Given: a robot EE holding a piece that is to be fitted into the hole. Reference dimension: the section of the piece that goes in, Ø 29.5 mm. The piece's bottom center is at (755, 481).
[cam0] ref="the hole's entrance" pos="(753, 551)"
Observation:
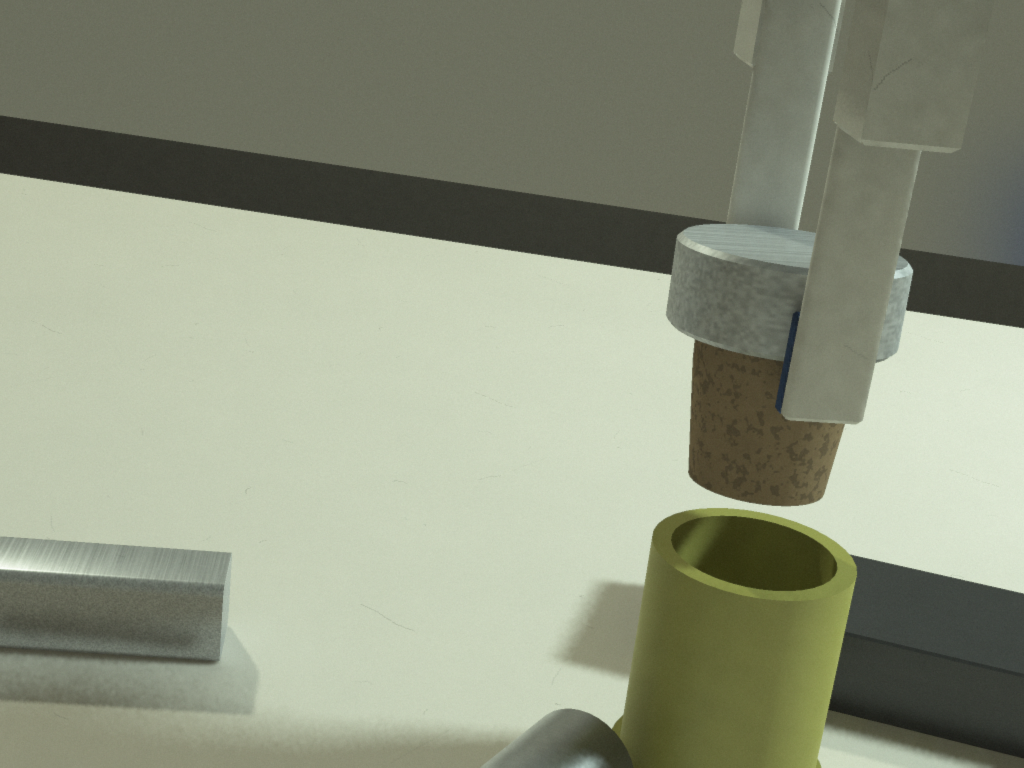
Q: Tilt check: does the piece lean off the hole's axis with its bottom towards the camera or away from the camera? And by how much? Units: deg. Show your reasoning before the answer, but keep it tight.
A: Bottom at (755, 481)
30 mm back along its center line: (781, 323)
If it were straight, that would be at (784, 326)
The difference has a component of 3.0 px away from the camera
At about 1.55 px/mm, that's 3.0 / 1.55 = 1.9 mm
Its top leans asin(1.9 / 30) = 4° that way, so its bottom points towards the camera
So: 4 degrees towards
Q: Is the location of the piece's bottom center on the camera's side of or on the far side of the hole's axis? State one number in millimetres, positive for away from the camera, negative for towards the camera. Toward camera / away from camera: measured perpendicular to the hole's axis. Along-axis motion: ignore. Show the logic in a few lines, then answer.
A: Bottom at (755, 481), hole at (753, 551)
Gap along the axis ≈ 11.7 mm
Pushed straight in, it lands at (745, 539)
Its miss has a component of 10.5 px away from the camera
Scale that way ≈ 2.22 px/mm
Offset = 10.5 / 2.22 = 4.7 mm
So: 4.7
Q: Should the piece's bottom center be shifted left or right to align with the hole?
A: Right
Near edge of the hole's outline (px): (747, 587)
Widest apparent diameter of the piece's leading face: 137 px
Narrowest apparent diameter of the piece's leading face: 42 px
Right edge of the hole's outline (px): (837, 568)
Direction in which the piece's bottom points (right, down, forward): [-0.11, 0.96, 0.27]
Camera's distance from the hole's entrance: 28.3 cm
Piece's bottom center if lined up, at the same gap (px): (764, 493)
